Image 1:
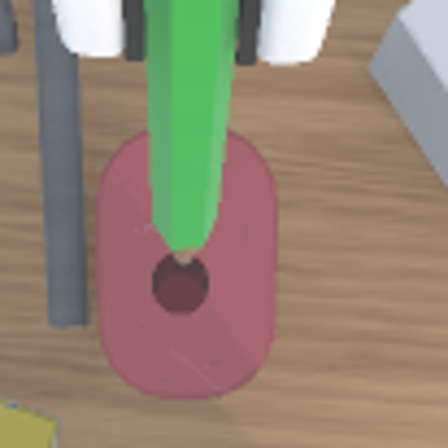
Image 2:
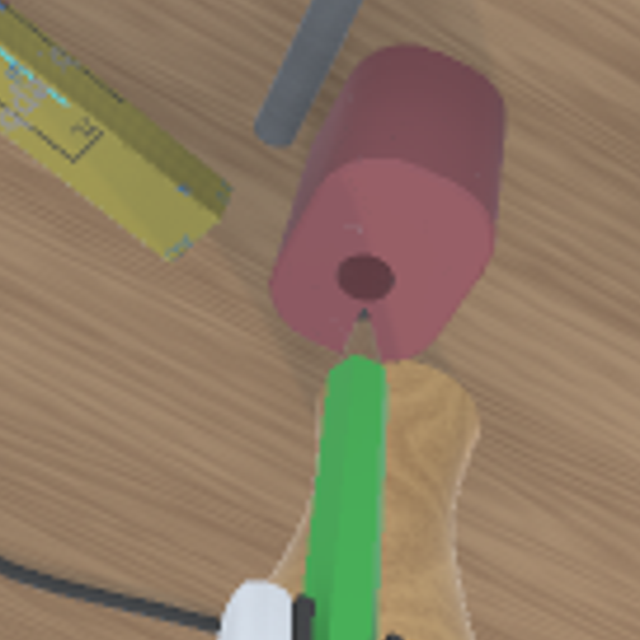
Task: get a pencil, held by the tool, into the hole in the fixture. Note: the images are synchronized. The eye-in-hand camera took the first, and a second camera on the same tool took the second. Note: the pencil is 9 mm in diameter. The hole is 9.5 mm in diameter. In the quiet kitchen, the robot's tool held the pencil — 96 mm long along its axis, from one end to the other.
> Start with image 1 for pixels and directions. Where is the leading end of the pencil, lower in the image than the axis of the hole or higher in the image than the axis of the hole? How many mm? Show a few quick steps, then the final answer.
Leading end at (183, 265), hole at (180, 283)
Gap along the axis ≈ 9.7 mm
Pushed straight in, it lands at (183, 272)
Its miss has a component of 11.4 px toward the top of the picture
Scale that way ≈ 6.7 px/mm
Offset = 11.4 / 6.7 = 1.7 mm
Answer: higher, 1.7 mm
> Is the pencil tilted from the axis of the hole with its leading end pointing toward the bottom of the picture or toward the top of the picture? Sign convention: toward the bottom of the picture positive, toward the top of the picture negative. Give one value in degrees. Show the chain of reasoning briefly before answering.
Leading end at (183, 265)
50 mm back along its center line: (187, 125)
If it were straight, that would be at (184, 217)
The difference has a component of 93.1 px toward the top of the picture
At about 9.73 px/mm, that's 93.1 / 9.73 = 9.6 mm
Its back end leans asin(9.6 / 50) = 11° that way, so its leading end points toward the bottom of the picture
Answer: +11
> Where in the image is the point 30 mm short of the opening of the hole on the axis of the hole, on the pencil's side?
(180, 262)
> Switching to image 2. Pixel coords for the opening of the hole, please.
(365, 278)
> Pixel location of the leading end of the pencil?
(364, 310)
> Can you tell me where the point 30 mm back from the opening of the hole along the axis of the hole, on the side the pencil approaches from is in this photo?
(337, 406)
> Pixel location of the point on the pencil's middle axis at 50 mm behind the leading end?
(348, 515)
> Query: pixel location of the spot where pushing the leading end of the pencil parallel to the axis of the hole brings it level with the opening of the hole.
(372, 272)
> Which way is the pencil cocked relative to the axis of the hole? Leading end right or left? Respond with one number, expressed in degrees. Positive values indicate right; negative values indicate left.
-4
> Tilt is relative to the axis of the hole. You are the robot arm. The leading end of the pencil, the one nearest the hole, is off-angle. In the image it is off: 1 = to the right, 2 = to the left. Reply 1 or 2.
2
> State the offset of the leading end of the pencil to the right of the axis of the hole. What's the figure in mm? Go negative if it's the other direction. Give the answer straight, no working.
+0.9
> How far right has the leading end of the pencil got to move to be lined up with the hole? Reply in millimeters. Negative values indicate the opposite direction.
-0.9
